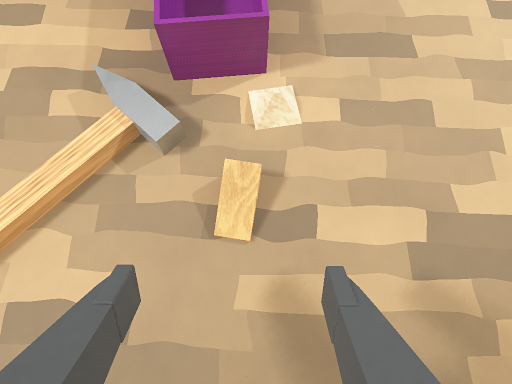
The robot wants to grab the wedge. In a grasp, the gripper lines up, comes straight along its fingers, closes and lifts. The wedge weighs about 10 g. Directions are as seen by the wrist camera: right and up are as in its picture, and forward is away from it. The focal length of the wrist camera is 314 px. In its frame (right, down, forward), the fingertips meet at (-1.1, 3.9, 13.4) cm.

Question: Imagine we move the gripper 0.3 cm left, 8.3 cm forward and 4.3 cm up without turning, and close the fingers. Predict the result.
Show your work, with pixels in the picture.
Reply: Open fingertips: (179, 185) and (293, 186)
Their height above the table: 1.3 cm
Way in: clear.
The fingers overlap it by 0.9 cm from their tips.
Width at the pads: 2.7 cm
Once gripped, the pads press on it head-on.
Weight: about 10 g
Center of mass: (239, 193)
The pads can hold that.
Answer: It's held firmly, and lifts cleanly.
